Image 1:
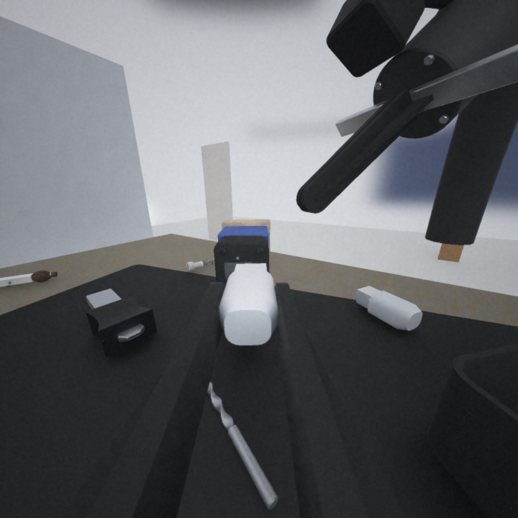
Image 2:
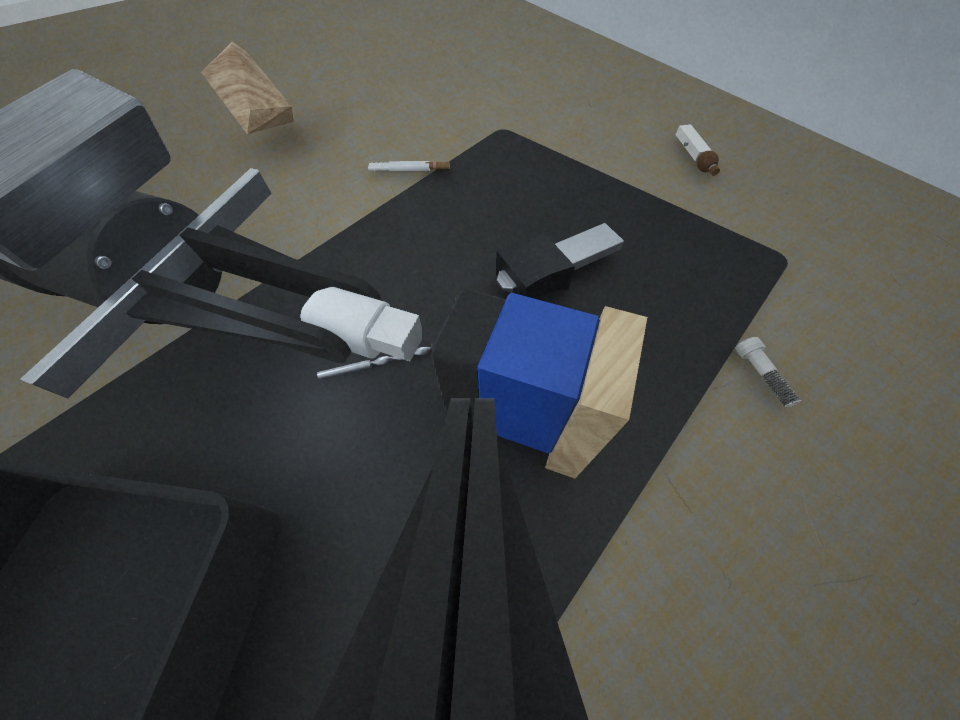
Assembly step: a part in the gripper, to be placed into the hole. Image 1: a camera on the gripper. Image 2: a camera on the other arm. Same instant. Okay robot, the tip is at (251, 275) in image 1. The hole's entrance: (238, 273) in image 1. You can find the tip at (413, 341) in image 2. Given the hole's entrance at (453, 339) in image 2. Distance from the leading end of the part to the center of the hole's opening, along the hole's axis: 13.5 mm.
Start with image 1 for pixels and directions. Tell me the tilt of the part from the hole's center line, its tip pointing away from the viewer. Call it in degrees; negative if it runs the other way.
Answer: 0
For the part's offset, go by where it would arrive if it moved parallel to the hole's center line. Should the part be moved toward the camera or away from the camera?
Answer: away from the camera
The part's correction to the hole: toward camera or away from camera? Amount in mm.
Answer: Away from camera, 6.0 mm.
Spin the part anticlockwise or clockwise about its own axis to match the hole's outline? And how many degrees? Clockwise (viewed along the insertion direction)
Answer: 1° clockwise
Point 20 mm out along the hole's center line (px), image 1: (235, 288)
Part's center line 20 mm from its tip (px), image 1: (250, 292)
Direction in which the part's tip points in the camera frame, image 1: [0.02, -0.33, 0.94]
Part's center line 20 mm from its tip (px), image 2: (369, 327)
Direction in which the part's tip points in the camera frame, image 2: [0.94, 0.29, -0.19]
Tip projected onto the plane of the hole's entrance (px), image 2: (444, 350)
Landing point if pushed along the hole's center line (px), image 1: (252, 266)
